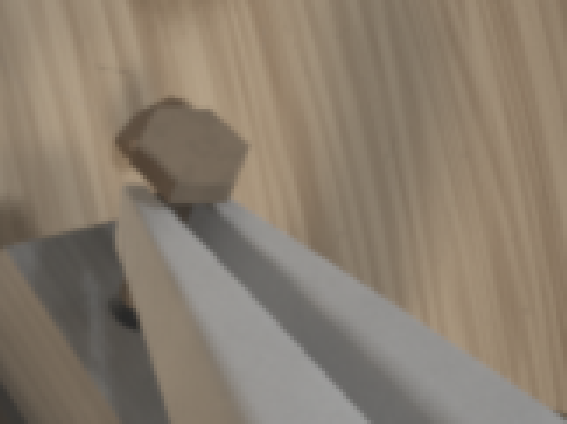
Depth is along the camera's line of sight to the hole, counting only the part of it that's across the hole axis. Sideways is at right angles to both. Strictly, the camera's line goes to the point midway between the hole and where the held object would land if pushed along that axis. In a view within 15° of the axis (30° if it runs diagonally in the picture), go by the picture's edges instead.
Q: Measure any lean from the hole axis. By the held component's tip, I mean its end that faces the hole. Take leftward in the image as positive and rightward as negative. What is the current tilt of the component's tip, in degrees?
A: -12°
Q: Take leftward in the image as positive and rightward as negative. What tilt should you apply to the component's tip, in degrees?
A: 12°
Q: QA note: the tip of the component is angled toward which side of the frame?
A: Right
